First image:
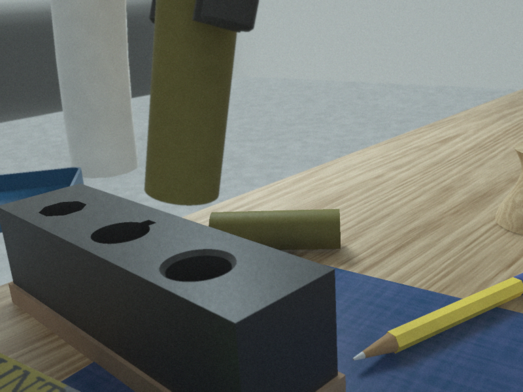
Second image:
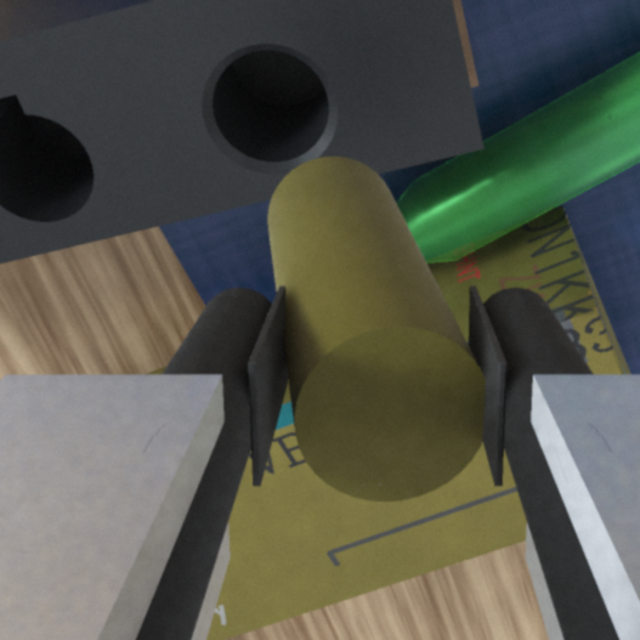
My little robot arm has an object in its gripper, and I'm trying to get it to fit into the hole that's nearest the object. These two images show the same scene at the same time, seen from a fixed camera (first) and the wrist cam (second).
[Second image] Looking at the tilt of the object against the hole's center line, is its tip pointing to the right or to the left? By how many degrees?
6 degrees left
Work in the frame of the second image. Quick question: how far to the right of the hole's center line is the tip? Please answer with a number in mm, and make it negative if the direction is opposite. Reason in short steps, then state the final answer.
Tip at (332, 219), hole at (270, 111)
Gap along the axis ≈ 34.6 mm
Pushed straight in, it lands at (337, 149)
Its miss has a component of 72.7 px to the right
Scale that way ≈ 4.6 px/mm
Offset = 72.7 / 4.6 = 15.8 mm
So: 15.8
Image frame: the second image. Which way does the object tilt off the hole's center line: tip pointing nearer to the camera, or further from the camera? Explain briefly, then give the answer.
Tip at (332, 219)
50 mm back along its center line: (364, 322)
If it were straight, that would be at (320, 365)
The difference has a component of 46.0 px nearer to the camera
At about 5.52 px/mm, that's 46.0 / 5.52 = 8.3 mm
Its tail end leans asin(8.3 / 50) = 10° that way, so its tip points further from the camera
So: further
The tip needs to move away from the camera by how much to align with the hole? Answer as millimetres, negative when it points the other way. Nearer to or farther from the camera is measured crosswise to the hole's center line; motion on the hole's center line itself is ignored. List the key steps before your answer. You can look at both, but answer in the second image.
The second image: tip at (332, 219), hole at (270, 111)
The first image: tip at (181, 191), hole at (198, 264)
Let g be the gap along the axis, d the offset away from the second image's camera, and s the offset to the right in the second image
s ≈ 15.8 mm
In the second image it looks 16.8 mm out along the axis: 0.37 g + 0.93 d - 0.09 s = 16.8
In the first image it looks 24.7 mm out along the axis: 0.91 g - 0.08 d - 0.4 s = 24.7
Solving: g = 34.6 mm, d = 5.8 mm
So: -5.8
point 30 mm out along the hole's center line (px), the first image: (190, 189)
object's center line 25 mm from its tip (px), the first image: (188, 118)
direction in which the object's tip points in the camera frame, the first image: [-0.13, 0.93, 0.35]
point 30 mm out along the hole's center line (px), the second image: (256, 167)
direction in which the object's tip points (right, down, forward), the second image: [-0.13, -0.42, 0.90]
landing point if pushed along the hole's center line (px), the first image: (192, 284)
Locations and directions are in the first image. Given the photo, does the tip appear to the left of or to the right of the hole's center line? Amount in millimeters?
2.8 mm left
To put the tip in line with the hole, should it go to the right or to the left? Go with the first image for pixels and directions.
right
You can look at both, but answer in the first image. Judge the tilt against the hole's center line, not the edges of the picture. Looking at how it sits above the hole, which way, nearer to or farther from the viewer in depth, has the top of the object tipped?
Toward the viewer
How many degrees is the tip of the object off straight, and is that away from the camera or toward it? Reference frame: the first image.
4°, away from the camera
